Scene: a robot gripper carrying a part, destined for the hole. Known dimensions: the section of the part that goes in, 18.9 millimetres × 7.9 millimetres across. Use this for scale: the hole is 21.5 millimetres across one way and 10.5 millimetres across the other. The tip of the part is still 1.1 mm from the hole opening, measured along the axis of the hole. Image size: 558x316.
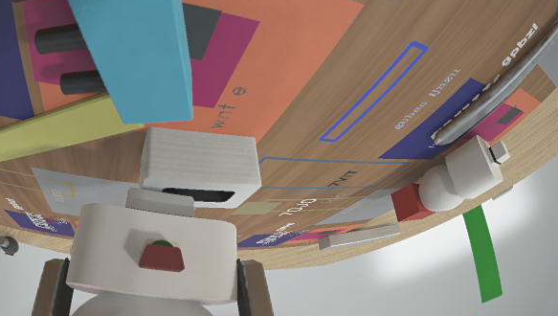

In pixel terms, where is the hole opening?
(197, 195)
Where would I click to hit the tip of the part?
(159, 197)
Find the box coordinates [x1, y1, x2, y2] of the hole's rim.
[158, 187, 237, 202]
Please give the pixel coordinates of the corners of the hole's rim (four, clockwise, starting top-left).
(163, 187), (237, 191), (225, 202), (158, 198)
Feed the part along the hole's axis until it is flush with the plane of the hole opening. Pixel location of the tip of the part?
(159, 194)
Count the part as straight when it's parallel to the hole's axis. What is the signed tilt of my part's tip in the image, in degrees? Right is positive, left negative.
3°
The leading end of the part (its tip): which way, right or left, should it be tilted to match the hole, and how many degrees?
Left, 3°
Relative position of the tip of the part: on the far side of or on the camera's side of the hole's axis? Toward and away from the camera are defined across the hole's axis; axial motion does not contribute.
Camera's side
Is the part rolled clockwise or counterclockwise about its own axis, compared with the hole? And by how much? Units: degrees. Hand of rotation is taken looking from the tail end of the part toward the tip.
1 degree clockwise
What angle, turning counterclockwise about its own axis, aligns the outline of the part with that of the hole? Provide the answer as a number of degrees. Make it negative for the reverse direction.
+1
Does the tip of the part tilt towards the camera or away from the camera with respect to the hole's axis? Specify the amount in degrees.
5 degrees away
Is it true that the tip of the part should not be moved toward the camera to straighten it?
No
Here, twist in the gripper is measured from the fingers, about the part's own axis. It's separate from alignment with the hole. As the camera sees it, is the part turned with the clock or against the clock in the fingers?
with
